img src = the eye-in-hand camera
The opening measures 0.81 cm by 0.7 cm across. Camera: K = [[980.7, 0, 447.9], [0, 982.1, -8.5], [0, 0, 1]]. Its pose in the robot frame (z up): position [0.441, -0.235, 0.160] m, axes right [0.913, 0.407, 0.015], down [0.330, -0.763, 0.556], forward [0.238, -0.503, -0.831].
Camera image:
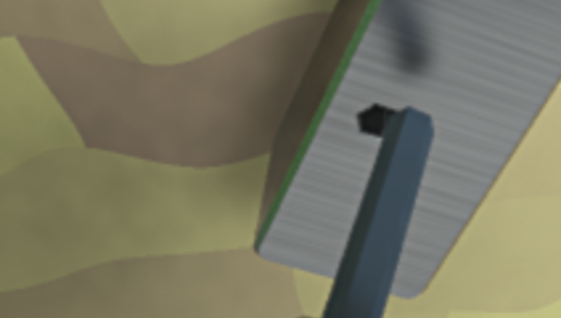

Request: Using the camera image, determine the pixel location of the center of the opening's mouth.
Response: (379, 122)
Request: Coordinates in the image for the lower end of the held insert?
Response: (413, 122)
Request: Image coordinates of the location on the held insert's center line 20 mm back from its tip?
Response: (384, 213)
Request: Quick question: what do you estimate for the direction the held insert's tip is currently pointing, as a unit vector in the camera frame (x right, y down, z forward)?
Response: [0.17, -0.55, 0.82]
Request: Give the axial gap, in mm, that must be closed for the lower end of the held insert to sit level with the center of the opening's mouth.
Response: 8 mm
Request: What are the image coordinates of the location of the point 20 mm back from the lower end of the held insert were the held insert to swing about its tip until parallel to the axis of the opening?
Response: (411, 215)
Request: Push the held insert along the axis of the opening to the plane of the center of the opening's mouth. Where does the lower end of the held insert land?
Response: (413, 91)
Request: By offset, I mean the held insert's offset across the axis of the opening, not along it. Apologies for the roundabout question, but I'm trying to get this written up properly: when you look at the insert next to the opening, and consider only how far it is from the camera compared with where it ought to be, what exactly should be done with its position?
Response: Move it farther from the camera
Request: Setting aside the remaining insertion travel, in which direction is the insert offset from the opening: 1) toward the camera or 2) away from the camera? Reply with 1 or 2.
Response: 1
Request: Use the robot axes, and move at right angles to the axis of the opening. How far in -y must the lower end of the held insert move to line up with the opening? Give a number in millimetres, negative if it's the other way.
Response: 9
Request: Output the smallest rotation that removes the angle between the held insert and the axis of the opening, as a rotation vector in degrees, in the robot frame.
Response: [-4, 10, 0]
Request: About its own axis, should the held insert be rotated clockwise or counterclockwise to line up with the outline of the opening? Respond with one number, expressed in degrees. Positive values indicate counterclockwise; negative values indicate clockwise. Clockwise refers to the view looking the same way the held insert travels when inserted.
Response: -1
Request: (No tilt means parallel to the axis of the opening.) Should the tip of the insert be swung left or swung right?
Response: It should be swung left.
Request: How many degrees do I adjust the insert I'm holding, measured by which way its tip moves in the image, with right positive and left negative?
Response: -11°
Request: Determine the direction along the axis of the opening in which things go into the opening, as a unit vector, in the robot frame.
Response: [0.00, 0.00, -1.00]
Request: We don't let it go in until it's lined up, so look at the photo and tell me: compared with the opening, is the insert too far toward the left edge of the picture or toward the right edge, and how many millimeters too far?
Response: Toward the right edge, 6 mm
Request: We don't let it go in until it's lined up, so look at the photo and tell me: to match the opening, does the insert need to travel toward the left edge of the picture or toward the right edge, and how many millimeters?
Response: Toward the left edge, 6 mm
